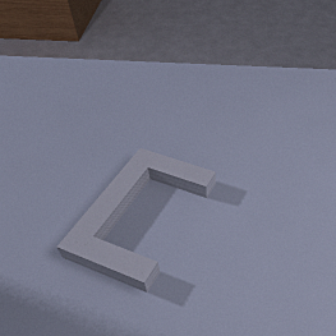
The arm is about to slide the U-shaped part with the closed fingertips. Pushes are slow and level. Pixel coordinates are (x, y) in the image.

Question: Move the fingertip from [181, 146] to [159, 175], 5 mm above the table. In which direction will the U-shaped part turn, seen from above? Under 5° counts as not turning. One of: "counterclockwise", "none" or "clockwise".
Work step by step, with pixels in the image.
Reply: In the image, it goes mostly down.
The center of mass is at [132, 208].
The push's line passes through the center of mass.
Pushing down, through the center of mass, slides it with almost no turn.
Answer: none
